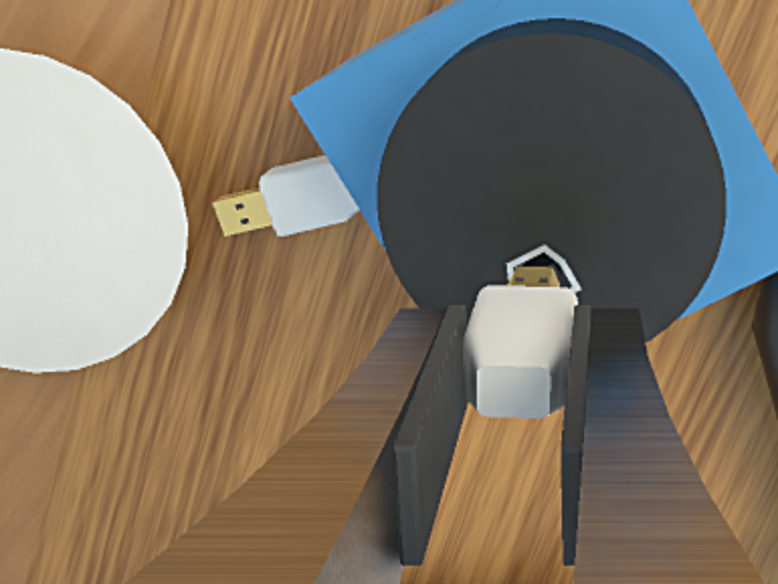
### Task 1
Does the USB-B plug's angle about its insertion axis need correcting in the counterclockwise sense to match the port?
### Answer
Yes.

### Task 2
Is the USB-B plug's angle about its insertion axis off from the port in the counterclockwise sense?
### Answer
No.

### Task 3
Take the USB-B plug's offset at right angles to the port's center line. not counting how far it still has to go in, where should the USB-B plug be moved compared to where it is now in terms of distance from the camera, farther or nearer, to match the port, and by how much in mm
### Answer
farther, 3 mm

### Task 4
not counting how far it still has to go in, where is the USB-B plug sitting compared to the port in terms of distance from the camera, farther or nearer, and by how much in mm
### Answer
nearer, 3 mm
